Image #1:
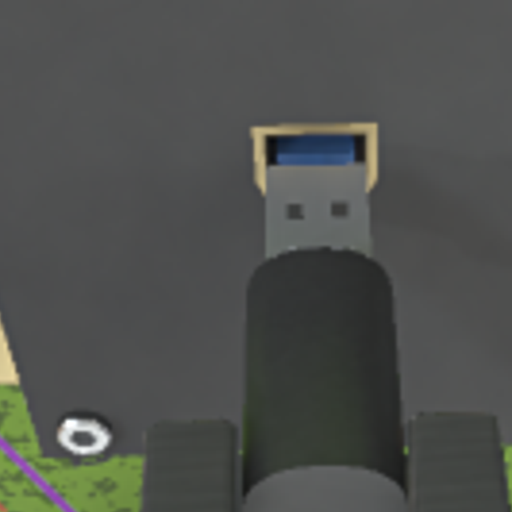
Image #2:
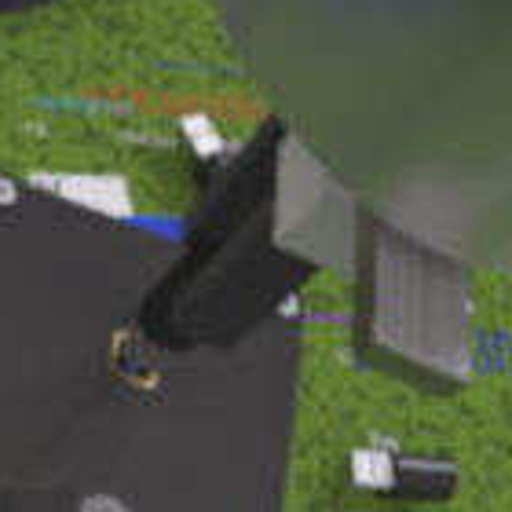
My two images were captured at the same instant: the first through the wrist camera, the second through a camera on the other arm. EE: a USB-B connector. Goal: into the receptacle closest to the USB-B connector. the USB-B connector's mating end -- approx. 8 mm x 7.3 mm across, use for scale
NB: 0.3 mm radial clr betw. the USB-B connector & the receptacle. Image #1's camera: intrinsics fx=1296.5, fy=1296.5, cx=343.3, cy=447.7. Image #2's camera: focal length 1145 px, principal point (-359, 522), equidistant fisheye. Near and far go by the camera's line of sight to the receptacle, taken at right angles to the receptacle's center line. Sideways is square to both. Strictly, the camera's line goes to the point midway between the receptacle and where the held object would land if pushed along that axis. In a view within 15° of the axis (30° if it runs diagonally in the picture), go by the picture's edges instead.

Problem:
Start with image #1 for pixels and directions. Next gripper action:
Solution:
It's lined up and straight, so slide it straight in.
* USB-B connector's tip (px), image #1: (317, 198)
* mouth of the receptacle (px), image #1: (316, 170)
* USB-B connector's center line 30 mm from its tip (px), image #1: (324, 490)
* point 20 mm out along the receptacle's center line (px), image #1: (321, 346)
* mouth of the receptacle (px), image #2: (135, 357)
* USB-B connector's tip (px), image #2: (141, 350)
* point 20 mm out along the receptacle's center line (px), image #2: (179, 312)
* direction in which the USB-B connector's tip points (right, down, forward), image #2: [-0.02, 0.27, 0.96]
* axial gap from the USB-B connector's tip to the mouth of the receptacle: 3 mm
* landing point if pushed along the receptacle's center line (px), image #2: (134, 357)
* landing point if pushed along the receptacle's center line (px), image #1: (316, 172)
